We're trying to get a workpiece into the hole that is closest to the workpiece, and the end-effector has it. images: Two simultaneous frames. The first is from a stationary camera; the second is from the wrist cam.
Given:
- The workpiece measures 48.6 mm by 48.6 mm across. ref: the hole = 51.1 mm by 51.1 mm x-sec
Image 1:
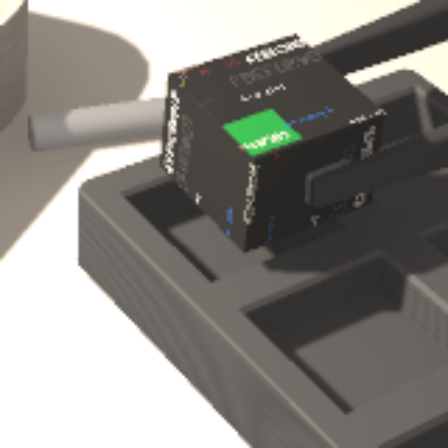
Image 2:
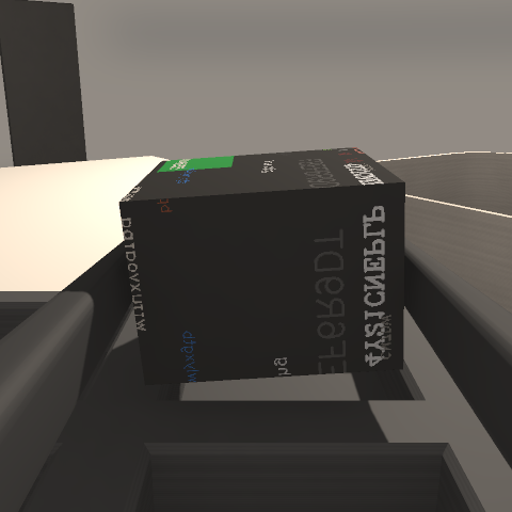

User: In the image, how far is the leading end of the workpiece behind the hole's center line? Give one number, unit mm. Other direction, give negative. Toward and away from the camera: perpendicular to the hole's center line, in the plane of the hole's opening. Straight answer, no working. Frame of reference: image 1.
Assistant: +1.7

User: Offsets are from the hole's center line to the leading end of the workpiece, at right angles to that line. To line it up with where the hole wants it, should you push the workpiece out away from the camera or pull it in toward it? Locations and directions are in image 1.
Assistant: Pull in

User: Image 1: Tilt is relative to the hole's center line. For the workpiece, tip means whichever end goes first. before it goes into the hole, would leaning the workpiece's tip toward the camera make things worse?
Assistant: no

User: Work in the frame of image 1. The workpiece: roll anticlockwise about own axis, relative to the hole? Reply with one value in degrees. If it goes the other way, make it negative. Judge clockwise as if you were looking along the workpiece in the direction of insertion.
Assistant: 0

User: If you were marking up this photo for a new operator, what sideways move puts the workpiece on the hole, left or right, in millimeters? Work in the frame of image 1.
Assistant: Left, 8.8 mm

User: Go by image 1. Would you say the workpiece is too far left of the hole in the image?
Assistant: No

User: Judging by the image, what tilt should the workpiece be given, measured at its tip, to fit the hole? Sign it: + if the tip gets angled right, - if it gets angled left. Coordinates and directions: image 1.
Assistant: 3°

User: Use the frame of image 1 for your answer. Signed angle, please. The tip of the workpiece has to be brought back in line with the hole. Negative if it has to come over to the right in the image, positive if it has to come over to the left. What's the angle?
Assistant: -3°
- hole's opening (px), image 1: [236, 208]
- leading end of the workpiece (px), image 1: [265, 184]
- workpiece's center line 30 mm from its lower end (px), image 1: [274, 107]
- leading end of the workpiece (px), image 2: [270, 324]
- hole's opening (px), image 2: [284, 342]
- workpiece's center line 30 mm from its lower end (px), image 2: [261, 194]
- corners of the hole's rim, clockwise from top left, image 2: [190, 303], [368, 303], [416, 396], [164, 396]
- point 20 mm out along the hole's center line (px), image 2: [285, 264]
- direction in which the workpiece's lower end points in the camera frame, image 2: [0.07, 0.95, 0.30]
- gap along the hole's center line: 8.3 mm
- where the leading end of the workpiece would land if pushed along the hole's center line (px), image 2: [269, 357]
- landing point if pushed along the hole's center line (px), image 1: [263, 206]

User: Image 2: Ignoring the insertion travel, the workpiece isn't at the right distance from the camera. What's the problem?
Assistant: It's too close to the camera.
